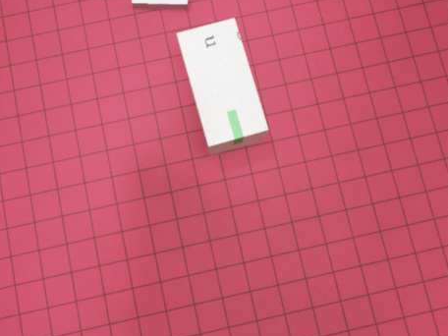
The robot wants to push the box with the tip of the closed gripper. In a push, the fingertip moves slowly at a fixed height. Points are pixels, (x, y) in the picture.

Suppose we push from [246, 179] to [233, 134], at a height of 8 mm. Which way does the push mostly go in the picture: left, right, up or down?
up

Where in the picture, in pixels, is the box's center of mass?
[221, 89]

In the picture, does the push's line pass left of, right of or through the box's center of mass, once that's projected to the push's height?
Through it

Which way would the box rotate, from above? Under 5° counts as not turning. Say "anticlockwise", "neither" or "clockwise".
neither
